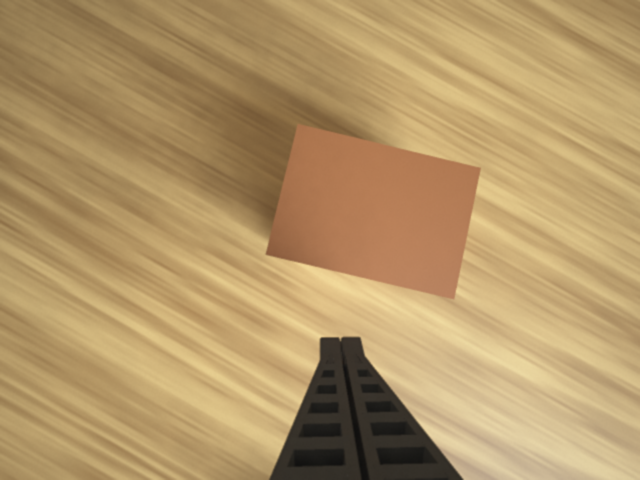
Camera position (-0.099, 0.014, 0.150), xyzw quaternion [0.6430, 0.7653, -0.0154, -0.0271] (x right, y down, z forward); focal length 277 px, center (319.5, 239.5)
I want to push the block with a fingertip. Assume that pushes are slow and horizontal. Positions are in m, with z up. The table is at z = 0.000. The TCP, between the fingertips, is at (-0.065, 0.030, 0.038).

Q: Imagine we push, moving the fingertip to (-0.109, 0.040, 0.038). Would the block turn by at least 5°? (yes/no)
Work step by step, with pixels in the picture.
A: The push goes from (339, 347) to (382, 242).
In the picture, it goes mostly up.
The center of mass is at (363, 219). Projected to the push's height, it's at (369, 214).
The push's line passes right of the center of mass.
Pushing up, right of the center of mass, turns it counterclockwise.
Answer: yes

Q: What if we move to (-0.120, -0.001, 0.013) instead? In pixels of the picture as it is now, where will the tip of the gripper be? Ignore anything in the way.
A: (291, 210)
